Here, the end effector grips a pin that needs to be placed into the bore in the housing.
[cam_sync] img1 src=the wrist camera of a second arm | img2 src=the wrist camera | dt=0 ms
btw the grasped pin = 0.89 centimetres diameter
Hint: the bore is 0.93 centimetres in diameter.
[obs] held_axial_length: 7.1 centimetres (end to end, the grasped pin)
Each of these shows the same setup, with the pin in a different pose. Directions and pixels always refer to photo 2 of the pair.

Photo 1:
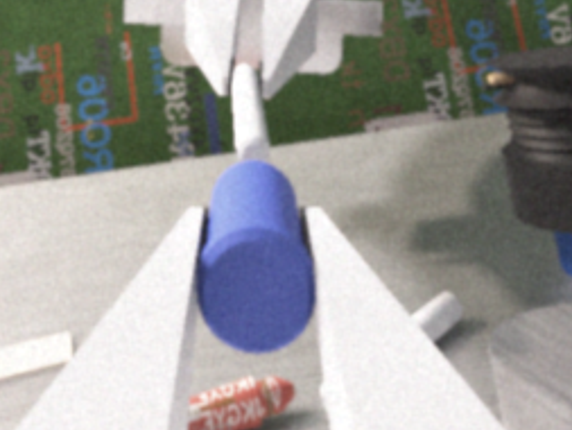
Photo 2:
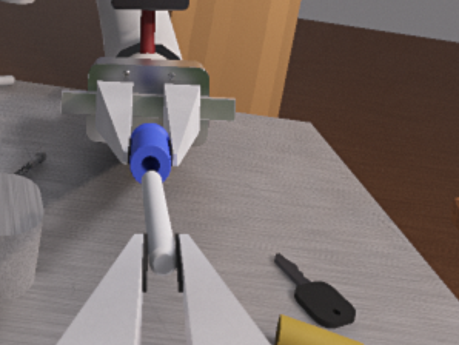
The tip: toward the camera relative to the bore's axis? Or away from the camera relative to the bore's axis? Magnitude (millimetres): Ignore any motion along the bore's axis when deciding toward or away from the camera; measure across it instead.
1.7 mm toward
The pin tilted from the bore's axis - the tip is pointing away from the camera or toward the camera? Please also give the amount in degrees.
0°
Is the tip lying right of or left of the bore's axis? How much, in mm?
0.0 mm
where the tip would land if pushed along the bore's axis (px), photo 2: (150, 161)

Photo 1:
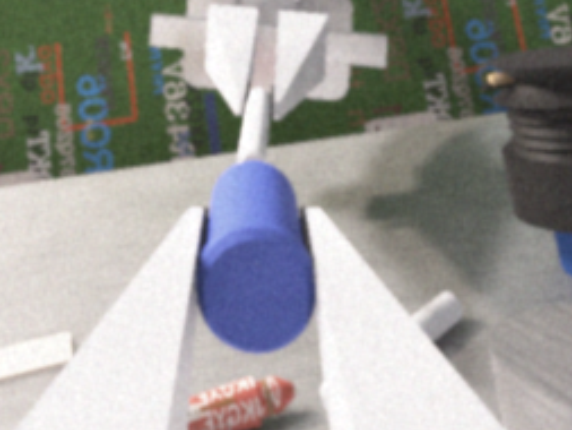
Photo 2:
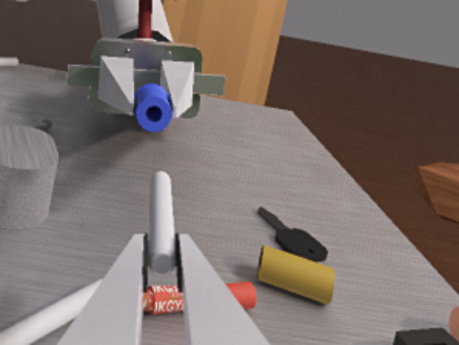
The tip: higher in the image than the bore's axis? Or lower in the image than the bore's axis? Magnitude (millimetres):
16.0 mm lower
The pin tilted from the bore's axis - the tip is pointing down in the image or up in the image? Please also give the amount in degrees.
2° up
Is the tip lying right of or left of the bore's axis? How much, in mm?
0.5 mm left
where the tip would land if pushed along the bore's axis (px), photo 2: (153, 143)

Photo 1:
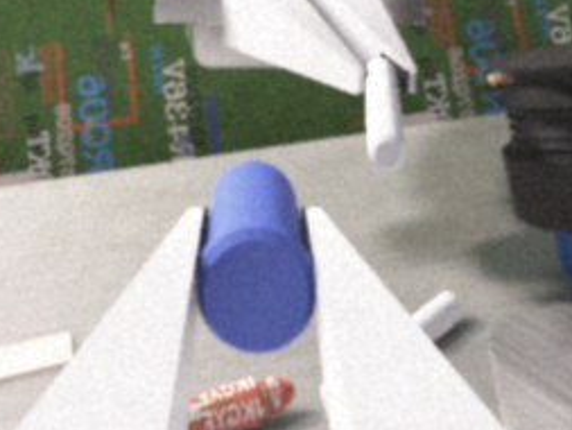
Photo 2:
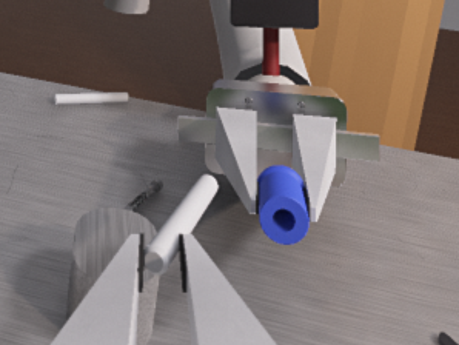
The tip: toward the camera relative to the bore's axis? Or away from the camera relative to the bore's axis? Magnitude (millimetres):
10.2 mm toward
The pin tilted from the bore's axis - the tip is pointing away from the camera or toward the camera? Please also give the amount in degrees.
1° toward
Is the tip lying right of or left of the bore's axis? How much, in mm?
32.2 mm left
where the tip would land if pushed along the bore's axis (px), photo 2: (208, 183)

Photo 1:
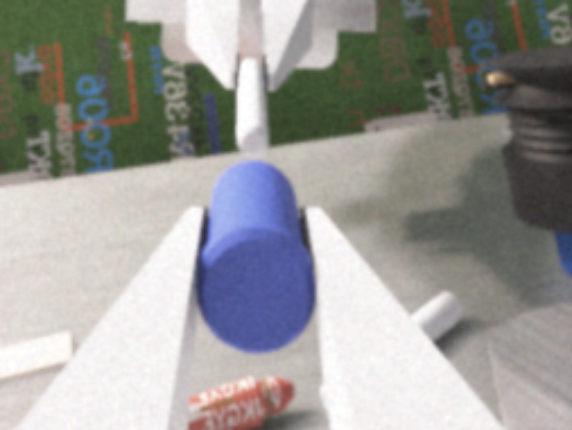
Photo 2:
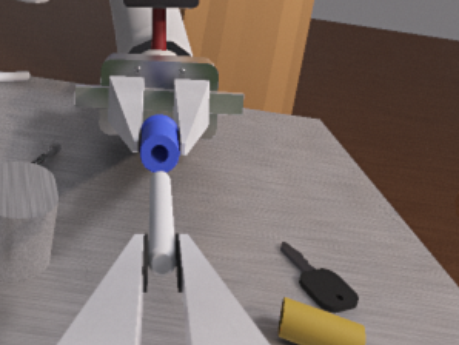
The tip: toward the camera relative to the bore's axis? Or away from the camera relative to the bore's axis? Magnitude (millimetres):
0.0 mm
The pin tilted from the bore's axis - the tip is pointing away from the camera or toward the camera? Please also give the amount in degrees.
0°
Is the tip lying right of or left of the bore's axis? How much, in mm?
0.0 mm
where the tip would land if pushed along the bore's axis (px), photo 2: (159, 153)

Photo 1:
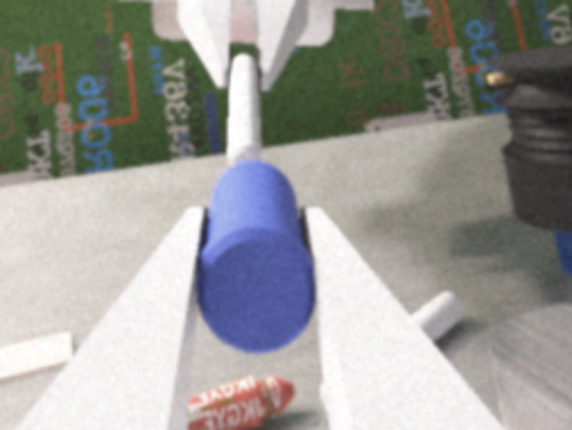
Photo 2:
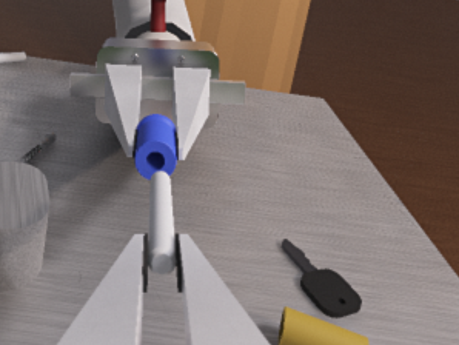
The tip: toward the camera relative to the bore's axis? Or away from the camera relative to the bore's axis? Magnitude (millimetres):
0.4 mm toward
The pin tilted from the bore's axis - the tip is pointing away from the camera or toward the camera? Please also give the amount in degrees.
5° away
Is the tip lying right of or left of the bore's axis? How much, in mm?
2.2 mm right
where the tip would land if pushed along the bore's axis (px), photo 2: (160, 160)
